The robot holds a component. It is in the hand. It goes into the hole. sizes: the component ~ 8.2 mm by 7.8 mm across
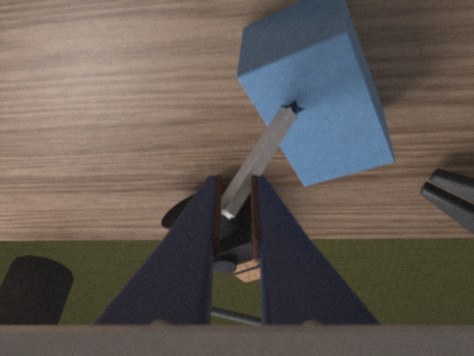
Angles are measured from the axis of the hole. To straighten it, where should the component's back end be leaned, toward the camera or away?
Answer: It should be leaned toward the camera.
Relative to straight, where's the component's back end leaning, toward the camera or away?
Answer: It's leaning away from the camera.
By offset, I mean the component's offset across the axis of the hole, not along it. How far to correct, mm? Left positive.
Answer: -1.5 mm
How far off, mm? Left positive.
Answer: 1.5 mm
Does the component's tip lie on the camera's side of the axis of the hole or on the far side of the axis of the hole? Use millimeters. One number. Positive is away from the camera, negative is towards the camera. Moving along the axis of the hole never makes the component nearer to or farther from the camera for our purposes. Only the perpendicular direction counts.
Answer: -1.0
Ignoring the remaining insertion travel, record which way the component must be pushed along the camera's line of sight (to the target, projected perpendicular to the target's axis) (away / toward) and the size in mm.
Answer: Away, 1.0 mm
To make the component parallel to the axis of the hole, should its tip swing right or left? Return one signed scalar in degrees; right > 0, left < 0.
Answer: -27
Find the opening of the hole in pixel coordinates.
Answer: (292, 110)
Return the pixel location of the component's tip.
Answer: (288, 112)
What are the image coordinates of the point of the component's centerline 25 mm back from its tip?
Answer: (260, 157)
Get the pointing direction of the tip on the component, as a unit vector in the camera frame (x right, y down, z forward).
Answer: [0.50, -0.77, 0.39]
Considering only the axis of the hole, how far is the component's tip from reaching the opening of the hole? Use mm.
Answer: 2.8 mm
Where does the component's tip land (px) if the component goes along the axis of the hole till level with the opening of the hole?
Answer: (288, 108)
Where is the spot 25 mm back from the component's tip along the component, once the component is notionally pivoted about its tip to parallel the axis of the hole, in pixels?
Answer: (288, 154)
